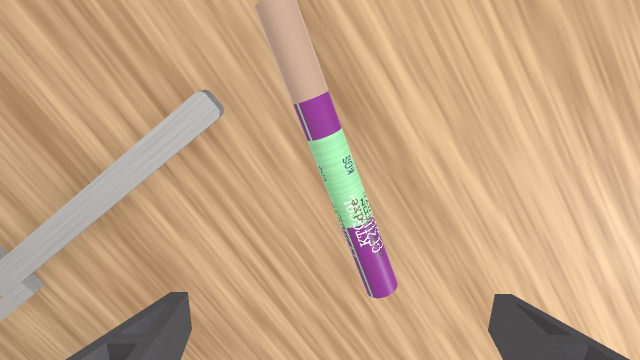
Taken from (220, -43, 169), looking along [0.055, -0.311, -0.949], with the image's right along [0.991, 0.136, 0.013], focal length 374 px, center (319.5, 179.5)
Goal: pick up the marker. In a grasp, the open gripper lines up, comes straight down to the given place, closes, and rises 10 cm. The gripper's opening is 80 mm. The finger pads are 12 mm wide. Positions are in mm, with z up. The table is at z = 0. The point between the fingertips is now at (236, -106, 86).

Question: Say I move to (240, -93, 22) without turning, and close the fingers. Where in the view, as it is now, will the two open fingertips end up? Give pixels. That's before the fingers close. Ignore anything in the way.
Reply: (250, 186) and (442, 188)

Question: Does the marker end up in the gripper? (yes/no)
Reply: no

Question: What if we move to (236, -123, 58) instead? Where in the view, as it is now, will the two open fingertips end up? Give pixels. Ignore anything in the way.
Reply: (214, 300) and (442, 301)

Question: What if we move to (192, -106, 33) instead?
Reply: (120, 211) and (324, 213)

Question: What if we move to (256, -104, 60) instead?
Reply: (276, 263) and (517, 265)

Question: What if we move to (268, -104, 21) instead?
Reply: (314, 217) and (498, 219)
